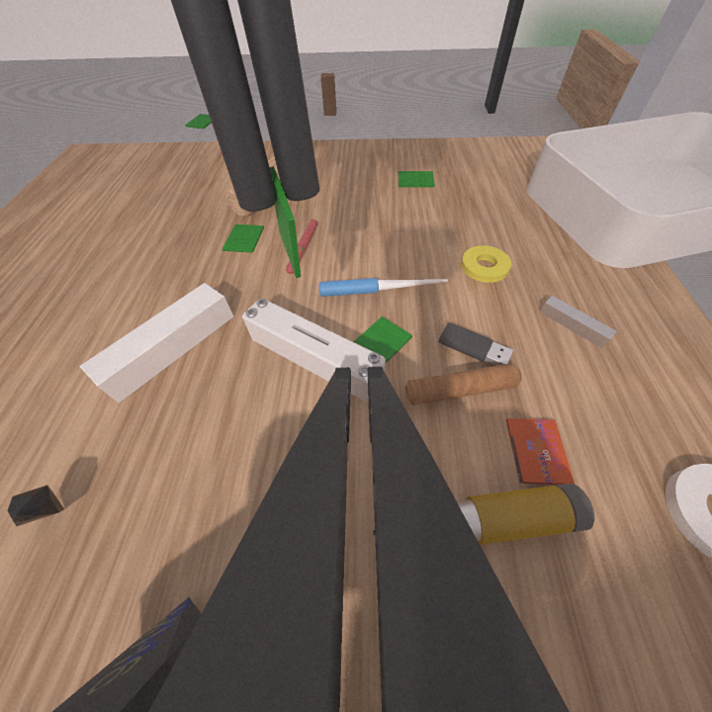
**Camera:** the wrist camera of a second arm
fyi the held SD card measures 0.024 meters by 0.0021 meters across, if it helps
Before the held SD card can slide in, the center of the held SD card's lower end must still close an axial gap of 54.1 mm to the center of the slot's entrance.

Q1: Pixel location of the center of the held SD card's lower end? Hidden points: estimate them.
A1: (290, 254)

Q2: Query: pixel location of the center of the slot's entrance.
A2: (310, 334)

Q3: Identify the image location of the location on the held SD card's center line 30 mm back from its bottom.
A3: (281, 196)

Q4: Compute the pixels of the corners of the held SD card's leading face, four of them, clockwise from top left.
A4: (279, 233), (284, 231), (301, 277), (296, 278)

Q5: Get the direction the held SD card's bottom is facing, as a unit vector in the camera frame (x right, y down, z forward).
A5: [-0.08, 0.37, 0.93]

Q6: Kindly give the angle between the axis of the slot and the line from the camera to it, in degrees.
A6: 40°

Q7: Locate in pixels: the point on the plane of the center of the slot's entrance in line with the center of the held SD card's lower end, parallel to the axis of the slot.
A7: (308, 336)

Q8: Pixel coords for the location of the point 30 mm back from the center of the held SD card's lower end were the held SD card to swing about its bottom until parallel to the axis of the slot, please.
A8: (274, 183)

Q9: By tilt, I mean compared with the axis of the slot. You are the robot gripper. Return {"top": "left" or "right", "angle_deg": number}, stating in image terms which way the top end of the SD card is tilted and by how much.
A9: {"top": "right", "angle_deg": 3}

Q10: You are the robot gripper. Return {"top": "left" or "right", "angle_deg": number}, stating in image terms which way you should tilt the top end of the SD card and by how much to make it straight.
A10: {"top": "left", "angle_deg": 3}

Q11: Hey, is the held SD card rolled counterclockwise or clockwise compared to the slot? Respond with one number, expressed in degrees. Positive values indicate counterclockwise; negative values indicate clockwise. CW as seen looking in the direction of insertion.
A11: -37

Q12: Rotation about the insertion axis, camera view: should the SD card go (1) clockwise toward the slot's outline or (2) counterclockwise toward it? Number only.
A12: 2

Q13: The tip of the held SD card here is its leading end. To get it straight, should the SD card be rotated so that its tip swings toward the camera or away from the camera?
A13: Toward the camera
